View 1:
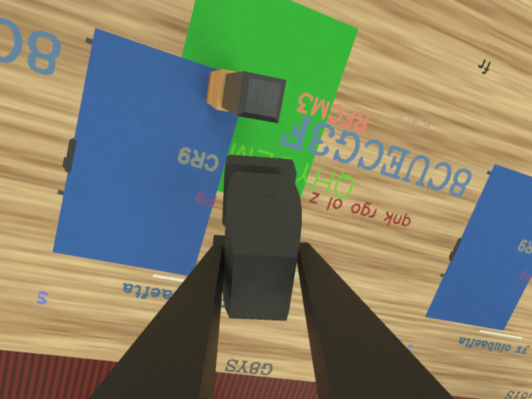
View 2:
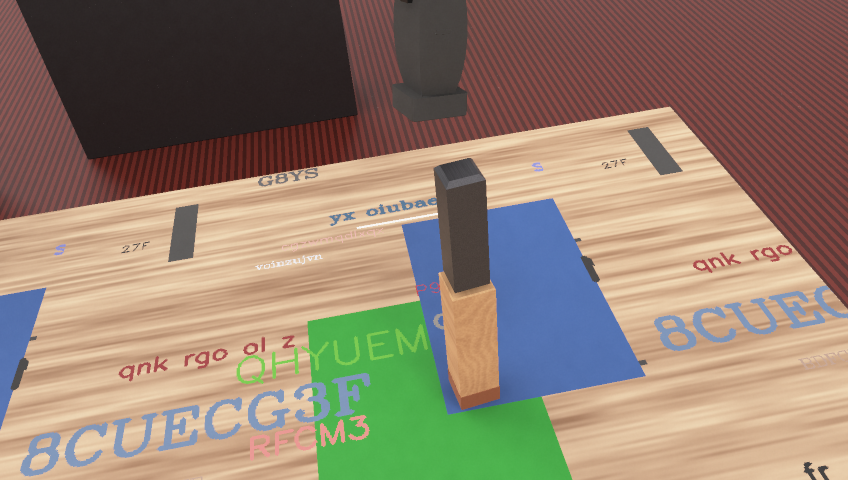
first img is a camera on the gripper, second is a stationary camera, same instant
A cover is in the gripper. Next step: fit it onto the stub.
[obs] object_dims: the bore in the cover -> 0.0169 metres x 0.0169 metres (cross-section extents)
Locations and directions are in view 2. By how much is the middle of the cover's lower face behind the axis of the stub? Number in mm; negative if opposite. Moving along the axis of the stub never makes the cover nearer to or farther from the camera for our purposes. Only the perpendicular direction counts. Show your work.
View 2: leading end at (429, 110), stub at (459, 169)
View 1: leading end at (257, 187), stub at (262, 98)
Let g be the gap along the axis, d the offset away from view 2's camera, and s the offset to the right in view 2
s ≈ -9.7 mm
In view 2 it looks 24.1 mm out along the axis: 0.83 g + 0.56 d + 0.01 s = 24.1
In view 1 it looks 30.3 mm across the axis (down is positive): 0.97 d - 0.26 s = 30.3
Solving: g = 9.8 mm, d = 28.6 mm
Final answer: 28.6
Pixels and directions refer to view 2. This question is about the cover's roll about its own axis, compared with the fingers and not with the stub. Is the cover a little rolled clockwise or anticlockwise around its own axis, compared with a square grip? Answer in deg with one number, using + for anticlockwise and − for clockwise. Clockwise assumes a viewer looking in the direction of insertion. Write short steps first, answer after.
Across its leading end, its midline runs from (401, 114) to (455, 107)
Square in the fingers, that would run from (403, 115) to (453, 106)
So it's rolled about 7° clockwise
Final answer: -7
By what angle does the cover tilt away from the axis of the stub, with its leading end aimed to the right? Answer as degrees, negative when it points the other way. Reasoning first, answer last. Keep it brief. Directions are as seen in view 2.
Leading end at (429, 110)
30 mm back along its center line: (429, 33)
If it were straight, that would be at (422, 40)
The difference has a component of 7.4 px to the right
At about 2.66 px/mm, that's 7.4 / 2.66 = 2.8 mm
Its back end leans asin(2.8 / 30) = 5° that way, so its leading end points to the left
Final answer: -5
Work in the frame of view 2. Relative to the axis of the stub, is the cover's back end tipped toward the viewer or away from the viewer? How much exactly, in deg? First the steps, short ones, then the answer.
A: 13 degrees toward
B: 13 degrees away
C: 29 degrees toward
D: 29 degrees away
If it were straight, the cover would be seen about 60° from end-on
It's seen about 73° from end-on
Its back end leans 73 - 60 = 13° away from the viewer, so its leading end points toward the viewer
Final answer: B
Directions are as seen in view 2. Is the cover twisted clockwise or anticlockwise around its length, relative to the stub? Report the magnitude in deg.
7 degrees anticlockwise
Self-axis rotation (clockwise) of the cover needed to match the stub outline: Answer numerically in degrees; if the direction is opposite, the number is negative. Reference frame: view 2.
7
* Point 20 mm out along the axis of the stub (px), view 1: (276, 101)
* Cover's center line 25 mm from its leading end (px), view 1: (259, 222)
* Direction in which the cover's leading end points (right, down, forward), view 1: [-0.04, -0.45, 0.89]
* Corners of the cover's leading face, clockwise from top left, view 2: (391, 106), (443, 99), (468, 115), (413, 122)
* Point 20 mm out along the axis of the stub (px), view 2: (455, 123)
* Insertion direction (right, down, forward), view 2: [0.09, 0.76, 0.65]
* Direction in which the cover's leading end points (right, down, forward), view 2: [0.00, 0.89, 0.46]
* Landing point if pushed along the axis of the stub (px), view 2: (431, 131)
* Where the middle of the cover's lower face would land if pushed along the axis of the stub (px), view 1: (252, 180)
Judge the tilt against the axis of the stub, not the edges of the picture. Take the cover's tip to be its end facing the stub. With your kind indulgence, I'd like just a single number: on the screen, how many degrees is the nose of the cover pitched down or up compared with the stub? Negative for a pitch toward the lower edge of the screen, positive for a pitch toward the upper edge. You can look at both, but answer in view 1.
+9°
